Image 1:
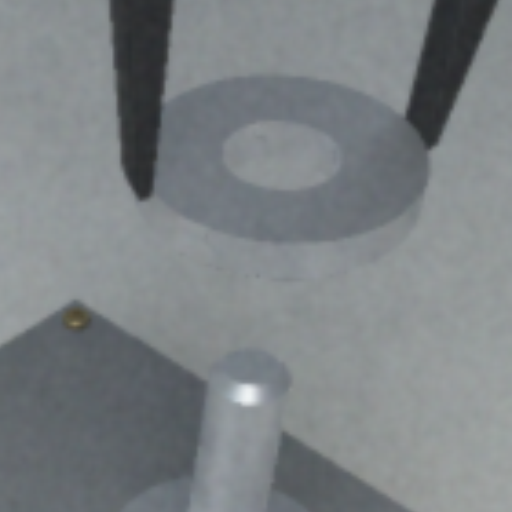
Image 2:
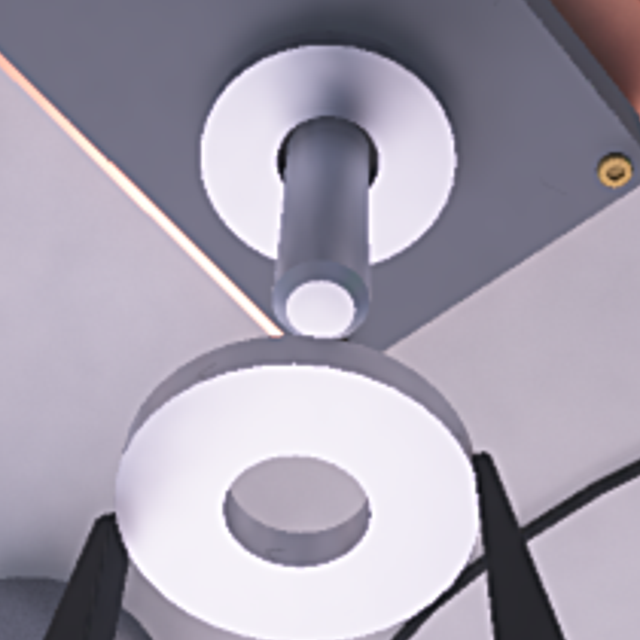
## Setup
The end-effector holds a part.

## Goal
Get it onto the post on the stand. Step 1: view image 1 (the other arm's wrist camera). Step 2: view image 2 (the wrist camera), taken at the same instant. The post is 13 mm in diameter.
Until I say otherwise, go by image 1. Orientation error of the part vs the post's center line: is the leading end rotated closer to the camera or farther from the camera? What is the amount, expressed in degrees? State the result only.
0°
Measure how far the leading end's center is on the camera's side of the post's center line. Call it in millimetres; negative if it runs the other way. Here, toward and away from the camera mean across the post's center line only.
+1.8
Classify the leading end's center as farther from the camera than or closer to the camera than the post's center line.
closer
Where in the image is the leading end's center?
[275, 191]
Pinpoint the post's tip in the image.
[252, 366]
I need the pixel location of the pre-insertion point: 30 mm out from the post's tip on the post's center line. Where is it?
[282, 196]
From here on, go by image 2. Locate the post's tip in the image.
[320, 309]
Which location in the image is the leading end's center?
[299, 478]
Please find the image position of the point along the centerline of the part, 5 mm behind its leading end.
[297, 508]
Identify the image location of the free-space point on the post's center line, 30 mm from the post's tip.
[312, 458]
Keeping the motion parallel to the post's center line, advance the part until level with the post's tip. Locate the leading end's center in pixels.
[309, 318]
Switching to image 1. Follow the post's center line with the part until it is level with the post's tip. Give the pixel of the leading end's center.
[244, 373]
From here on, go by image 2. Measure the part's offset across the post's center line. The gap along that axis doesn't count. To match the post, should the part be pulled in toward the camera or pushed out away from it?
Pulled in
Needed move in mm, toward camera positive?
1.6 mm
